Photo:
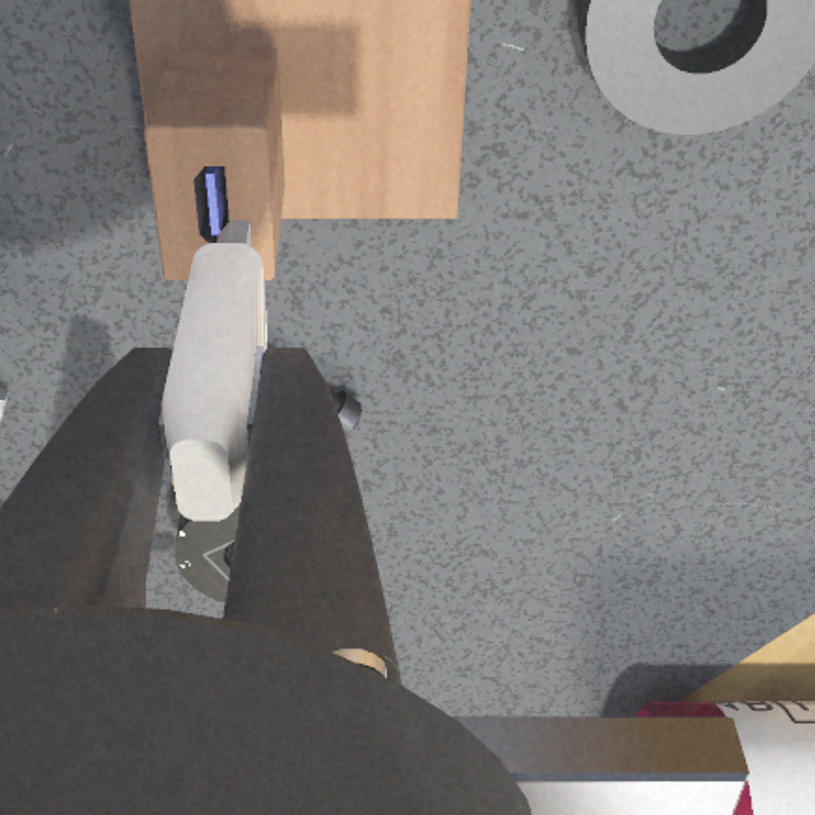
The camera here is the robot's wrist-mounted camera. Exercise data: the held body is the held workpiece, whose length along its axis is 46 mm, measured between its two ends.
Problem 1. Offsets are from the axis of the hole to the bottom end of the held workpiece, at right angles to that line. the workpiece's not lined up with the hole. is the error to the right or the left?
to the right
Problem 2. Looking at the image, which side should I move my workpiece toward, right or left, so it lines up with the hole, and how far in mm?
Left, 5 mm
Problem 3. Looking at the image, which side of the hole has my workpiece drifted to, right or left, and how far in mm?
Right, 5 mm
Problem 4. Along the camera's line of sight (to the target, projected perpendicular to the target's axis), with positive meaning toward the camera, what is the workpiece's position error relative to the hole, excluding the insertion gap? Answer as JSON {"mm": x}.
{"mm": 7}
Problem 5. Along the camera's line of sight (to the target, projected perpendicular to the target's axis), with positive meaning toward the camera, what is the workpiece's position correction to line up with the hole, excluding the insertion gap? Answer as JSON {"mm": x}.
{"mm": -7}
